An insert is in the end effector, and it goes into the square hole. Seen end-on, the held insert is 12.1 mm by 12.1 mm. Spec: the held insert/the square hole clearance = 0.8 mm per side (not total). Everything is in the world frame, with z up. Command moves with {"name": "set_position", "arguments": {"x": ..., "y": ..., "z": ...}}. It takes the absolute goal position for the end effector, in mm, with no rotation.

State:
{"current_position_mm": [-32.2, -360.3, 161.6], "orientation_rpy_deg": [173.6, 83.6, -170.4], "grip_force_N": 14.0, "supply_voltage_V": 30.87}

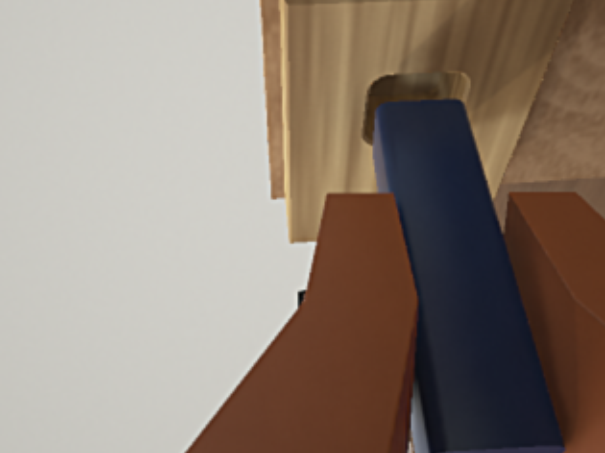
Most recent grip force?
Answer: 14.0 N
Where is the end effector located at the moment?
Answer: [-32.2, -360.3, 161.6]
